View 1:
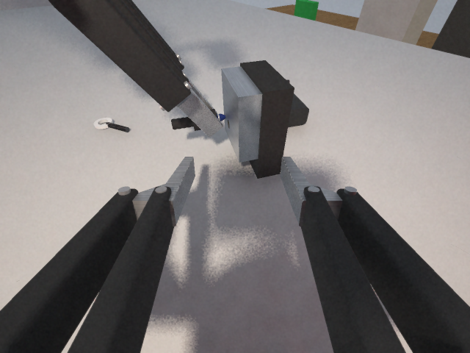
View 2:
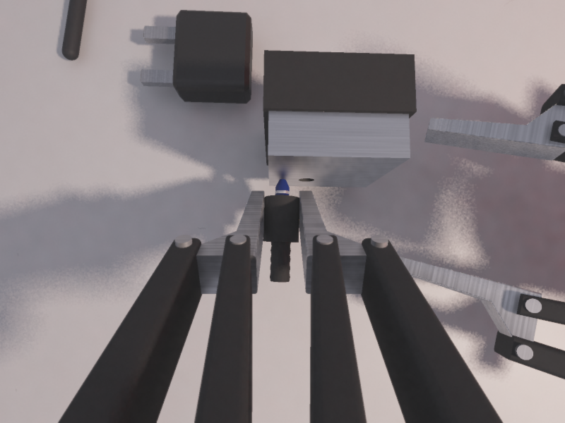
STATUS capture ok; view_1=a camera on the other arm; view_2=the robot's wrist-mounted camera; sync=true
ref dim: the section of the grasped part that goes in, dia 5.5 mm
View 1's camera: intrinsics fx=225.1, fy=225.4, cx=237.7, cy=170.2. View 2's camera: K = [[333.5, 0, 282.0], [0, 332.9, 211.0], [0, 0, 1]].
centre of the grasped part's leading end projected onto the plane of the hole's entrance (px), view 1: [225, 116]
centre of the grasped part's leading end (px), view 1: [225, 116]
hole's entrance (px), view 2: [306, 180]

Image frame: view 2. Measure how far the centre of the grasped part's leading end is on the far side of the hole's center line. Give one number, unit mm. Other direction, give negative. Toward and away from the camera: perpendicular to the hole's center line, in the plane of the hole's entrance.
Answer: -1.4

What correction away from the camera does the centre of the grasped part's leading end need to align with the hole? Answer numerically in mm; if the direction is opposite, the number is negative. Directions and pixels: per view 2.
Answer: 1.4
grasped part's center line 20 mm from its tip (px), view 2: [281, 230]
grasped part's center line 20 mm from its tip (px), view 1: [198, 120]
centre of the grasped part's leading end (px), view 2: [282, 179]
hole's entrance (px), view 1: [228, 124]
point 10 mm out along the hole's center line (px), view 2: [306, 204]

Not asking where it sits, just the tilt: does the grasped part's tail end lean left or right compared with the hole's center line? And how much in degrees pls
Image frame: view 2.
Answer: 1° left
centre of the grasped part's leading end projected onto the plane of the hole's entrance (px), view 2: [282, 179]
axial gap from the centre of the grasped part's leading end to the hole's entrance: 0.2 mm
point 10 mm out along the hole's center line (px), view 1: [215, 126]

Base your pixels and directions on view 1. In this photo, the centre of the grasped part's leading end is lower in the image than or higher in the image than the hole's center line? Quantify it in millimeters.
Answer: 5.7 mm higher

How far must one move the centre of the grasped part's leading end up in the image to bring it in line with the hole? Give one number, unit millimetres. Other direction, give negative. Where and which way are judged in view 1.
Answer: -5.7
